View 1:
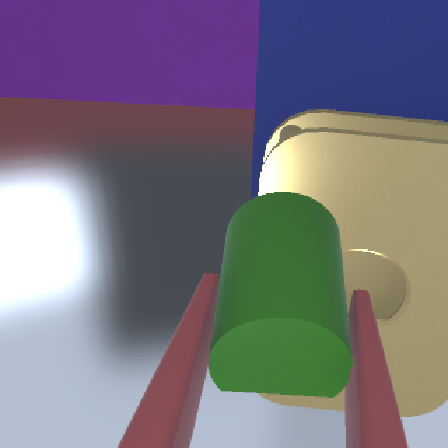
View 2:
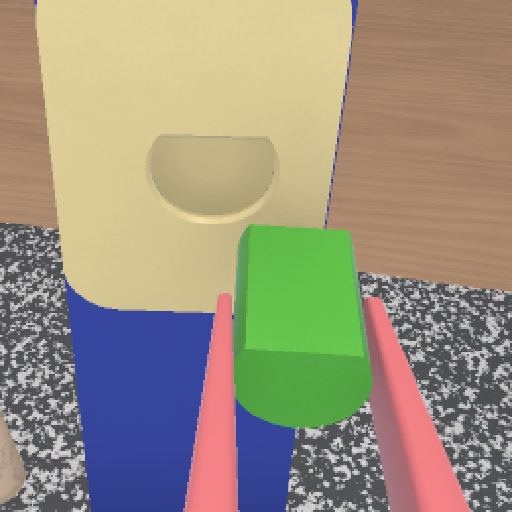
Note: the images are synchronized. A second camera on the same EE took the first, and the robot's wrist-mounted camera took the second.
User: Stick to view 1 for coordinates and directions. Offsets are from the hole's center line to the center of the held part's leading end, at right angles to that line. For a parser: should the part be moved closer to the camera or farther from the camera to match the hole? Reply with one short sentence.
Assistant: It should be moved farther from the camera.
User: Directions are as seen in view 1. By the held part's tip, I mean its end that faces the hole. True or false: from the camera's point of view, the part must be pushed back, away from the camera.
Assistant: True
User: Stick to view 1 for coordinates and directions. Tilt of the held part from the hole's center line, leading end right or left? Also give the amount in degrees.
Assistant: Left, 3°
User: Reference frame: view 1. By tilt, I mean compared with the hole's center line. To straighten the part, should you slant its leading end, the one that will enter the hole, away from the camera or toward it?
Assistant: away
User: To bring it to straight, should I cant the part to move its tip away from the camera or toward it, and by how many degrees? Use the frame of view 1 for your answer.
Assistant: Tip away from the camera, 2°
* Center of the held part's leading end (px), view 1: (283, 241)
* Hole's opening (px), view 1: (353, 296)
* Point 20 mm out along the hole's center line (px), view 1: (356, 358)
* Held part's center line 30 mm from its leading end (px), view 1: (280, 349)
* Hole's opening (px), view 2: (212, 171)
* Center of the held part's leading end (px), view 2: (295, 254)
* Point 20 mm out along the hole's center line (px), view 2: (210, 235)
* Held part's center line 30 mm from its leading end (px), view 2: (300, 362)
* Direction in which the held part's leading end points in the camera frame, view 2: [0.10, -0.56, 0.83]
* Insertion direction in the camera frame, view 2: [0.05, -0.59, 0.81]
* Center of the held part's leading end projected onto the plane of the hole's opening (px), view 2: (293, 239)
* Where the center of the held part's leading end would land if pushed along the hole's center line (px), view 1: (284, 228)
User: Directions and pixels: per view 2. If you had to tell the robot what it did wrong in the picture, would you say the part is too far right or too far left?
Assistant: I'd say it's too far right.
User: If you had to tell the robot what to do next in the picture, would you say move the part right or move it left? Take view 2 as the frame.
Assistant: I'd say move it left.
